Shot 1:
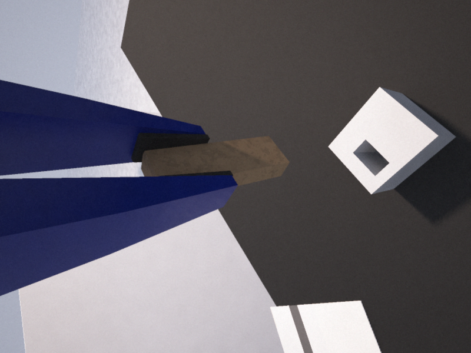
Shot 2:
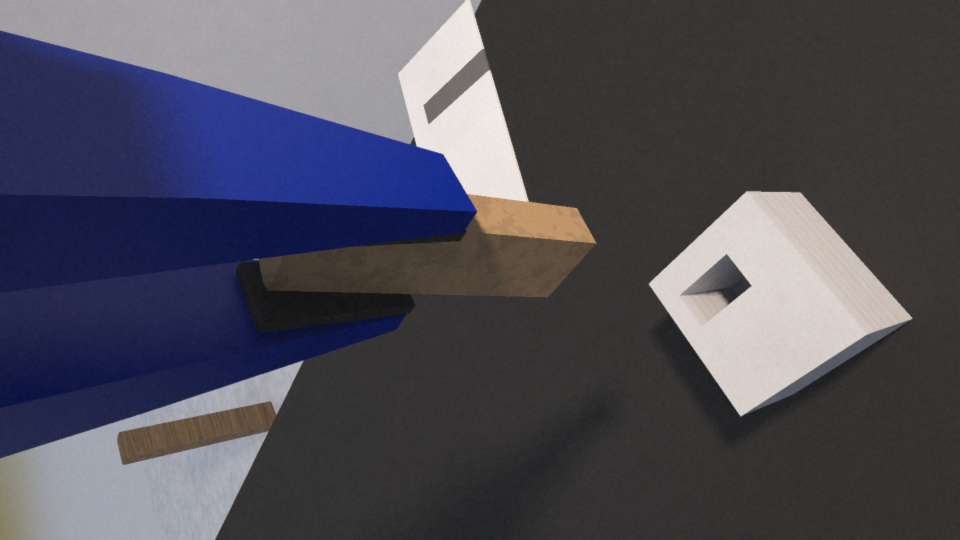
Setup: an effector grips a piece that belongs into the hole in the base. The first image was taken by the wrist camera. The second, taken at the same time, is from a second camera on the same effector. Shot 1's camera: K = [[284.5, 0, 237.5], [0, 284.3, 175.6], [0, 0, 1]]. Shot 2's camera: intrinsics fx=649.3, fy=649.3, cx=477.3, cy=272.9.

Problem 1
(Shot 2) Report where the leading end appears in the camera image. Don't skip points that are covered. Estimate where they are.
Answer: (565, 254)

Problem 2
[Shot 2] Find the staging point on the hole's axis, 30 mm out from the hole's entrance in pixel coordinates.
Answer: (635, 304)

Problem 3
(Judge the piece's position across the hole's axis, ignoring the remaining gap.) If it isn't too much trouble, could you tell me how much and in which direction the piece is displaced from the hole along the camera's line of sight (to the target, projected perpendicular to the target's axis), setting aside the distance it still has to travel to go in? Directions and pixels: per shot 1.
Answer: 11.8 mm away from the camera

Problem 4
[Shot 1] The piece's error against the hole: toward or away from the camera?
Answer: Away

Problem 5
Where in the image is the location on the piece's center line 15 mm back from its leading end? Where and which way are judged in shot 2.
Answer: (496, 248)

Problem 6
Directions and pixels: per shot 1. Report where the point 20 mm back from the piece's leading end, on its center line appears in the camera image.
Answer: (234, 162)

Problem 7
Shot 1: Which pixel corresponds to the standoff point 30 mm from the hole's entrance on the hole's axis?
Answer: (337, 159)

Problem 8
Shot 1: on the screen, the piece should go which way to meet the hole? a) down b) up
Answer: a

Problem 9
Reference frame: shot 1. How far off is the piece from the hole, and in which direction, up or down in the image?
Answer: 3.0 mm up

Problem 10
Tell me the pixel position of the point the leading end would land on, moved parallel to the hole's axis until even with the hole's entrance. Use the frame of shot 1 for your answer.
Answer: (347, 152)

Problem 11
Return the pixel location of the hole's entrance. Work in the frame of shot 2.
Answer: (713, 291)

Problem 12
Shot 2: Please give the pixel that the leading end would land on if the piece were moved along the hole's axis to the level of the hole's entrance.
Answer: (727, 241)

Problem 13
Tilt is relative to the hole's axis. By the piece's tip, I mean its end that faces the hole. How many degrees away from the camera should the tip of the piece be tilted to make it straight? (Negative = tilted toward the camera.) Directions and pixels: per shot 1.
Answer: 6°

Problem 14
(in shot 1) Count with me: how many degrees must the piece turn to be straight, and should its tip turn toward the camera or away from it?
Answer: 6 degrees, away from the camera.

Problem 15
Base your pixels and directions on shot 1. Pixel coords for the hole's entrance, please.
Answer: (370, 157)

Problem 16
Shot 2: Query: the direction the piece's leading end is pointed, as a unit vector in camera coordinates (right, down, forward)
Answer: [0.82, 0.04, 0.57]

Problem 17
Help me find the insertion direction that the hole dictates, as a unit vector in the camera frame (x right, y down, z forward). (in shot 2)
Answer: [0.77, -0.07, 0.64]

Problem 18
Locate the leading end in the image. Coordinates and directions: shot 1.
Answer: (276, 155)

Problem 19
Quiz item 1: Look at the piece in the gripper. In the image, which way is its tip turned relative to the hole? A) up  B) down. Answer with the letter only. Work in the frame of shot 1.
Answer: A

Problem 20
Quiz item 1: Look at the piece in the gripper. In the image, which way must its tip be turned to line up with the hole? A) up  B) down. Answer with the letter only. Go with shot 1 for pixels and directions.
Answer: B

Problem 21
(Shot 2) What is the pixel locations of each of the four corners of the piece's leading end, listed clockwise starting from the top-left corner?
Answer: (579, 215), (595, 243), (551, 291), (538, 263)
